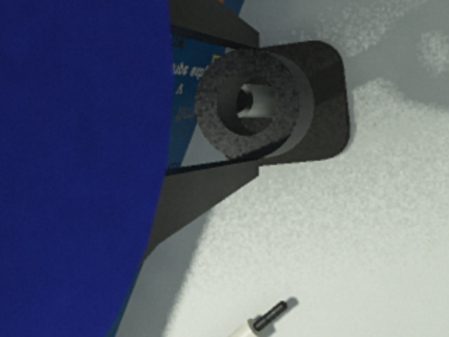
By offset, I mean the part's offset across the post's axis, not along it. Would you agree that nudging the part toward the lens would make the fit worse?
Yes
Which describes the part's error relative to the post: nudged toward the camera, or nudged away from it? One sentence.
It's nudged toward the camera.
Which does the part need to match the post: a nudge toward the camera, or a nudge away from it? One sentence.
It needs a nudge away from the camera.
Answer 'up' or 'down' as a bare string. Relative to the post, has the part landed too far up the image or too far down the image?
down
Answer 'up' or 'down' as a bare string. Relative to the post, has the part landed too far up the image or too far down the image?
down
